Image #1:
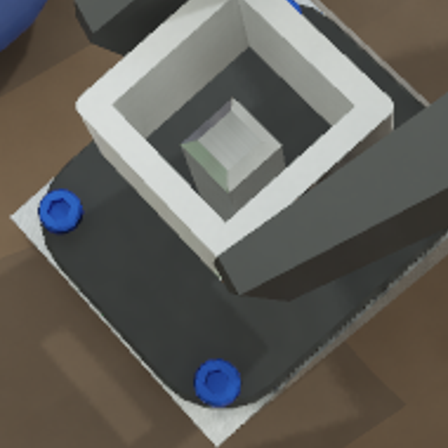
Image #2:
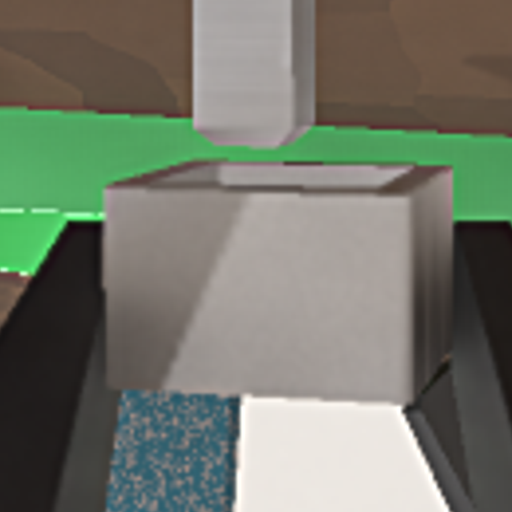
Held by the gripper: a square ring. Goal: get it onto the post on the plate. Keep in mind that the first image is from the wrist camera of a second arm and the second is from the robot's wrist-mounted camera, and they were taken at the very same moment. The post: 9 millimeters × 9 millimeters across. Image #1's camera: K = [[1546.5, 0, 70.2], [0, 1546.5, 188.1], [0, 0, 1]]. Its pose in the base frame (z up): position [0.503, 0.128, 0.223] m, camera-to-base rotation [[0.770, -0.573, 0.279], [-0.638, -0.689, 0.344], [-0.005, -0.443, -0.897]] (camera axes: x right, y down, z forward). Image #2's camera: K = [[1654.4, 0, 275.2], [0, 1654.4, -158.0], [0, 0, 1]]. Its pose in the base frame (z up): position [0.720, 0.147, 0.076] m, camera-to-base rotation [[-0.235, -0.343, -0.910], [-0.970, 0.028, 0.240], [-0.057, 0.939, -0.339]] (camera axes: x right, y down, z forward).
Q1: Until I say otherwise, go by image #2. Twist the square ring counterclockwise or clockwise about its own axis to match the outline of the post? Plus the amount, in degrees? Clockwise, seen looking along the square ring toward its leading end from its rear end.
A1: 0.0°

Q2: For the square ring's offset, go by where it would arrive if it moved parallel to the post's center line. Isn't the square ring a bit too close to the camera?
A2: Yes

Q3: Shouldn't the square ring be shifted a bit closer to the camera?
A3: No

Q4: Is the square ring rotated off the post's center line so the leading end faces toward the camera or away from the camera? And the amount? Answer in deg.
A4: 0.4° toward

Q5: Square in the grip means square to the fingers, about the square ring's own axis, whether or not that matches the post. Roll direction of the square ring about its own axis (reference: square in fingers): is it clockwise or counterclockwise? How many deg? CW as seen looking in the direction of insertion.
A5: 14.0° counterclockwise
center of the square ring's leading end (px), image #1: [244, 150]
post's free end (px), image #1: [229, 140]
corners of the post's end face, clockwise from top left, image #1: [197, 140], [230, 110], [261, 141], [227, 171]
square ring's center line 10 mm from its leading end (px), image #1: [236, 124]
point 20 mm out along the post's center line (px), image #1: [213, 83]
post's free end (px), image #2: [255, 144]
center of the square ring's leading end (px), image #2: [288, 174]
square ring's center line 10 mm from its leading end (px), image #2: [288, 289]
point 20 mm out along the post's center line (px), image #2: [254, 373]
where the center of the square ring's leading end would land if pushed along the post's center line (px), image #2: [288, 145]
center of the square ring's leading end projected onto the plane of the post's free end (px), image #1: [245, 157]

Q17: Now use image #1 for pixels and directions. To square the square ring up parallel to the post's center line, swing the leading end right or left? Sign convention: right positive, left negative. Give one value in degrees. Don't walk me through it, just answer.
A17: -0.4

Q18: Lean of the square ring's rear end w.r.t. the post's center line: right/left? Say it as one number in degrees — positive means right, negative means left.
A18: -0.4

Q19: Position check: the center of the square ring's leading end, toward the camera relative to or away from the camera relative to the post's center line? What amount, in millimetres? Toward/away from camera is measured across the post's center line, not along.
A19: 2.7 mm toward
